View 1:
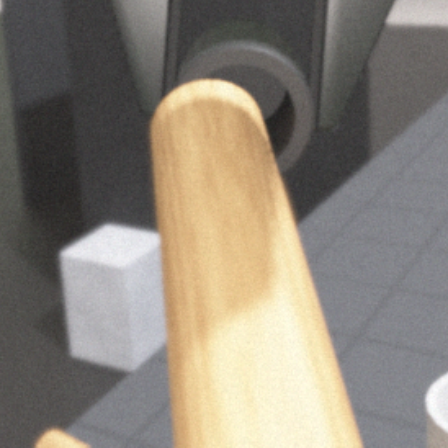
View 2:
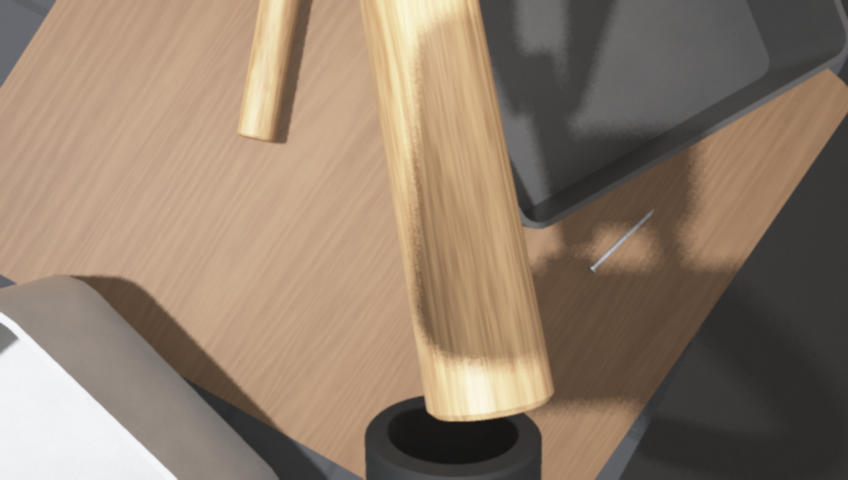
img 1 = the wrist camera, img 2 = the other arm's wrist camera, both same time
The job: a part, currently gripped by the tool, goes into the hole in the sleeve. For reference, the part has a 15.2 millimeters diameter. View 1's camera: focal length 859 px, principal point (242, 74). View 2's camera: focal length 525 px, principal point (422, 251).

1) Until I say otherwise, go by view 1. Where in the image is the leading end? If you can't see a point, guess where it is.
(206, 126)

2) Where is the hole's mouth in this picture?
(240, 118)

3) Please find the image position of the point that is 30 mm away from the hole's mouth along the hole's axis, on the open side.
(239, 185)

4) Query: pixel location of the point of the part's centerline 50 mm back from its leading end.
(261, 418)

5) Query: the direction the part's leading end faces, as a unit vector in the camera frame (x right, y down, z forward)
[-0.13, -0.45, 0.88]

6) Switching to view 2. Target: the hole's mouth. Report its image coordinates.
(452, 428)

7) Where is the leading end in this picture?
(491, 406)

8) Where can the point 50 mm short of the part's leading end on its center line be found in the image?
(421, 16)

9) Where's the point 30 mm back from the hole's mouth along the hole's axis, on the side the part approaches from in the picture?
(451, 170)

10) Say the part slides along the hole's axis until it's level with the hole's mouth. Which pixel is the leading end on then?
(491, 423)

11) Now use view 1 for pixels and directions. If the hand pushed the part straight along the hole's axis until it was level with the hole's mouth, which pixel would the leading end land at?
(207, 123)

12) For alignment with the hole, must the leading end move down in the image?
no

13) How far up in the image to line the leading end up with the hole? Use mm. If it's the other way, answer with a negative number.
0.7

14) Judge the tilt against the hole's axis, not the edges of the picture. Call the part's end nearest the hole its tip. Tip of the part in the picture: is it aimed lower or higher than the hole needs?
higher

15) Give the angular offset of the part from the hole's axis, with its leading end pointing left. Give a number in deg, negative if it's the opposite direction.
8

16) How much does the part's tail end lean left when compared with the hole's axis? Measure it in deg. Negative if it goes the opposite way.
-8
